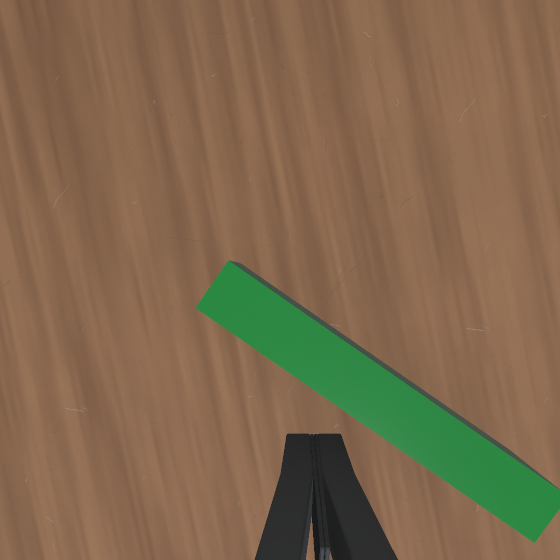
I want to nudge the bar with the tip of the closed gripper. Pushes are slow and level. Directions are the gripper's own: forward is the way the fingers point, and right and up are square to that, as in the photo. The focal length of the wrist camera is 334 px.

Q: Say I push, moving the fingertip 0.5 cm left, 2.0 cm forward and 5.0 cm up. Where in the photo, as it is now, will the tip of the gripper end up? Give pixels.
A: (297, 313)

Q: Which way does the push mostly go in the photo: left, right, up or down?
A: up

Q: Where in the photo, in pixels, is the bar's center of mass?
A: (370, 386)

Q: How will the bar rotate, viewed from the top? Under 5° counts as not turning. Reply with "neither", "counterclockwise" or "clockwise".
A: clockwise

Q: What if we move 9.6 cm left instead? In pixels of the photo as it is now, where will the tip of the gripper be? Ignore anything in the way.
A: (60, 454)

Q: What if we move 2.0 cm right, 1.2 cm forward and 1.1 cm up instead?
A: (363, 408)

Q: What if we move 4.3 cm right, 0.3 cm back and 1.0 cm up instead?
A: (437, 443)

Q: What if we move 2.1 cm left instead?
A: (257, 455)
